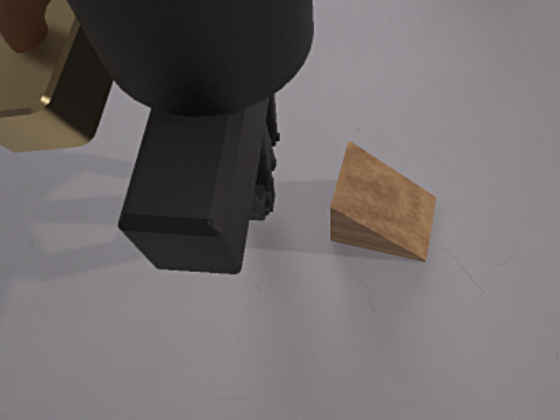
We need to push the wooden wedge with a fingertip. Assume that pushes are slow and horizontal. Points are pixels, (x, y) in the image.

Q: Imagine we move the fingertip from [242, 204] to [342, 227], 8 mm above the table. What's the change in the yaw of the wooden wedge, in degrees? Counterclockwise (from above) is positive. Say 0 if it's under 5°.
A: 10
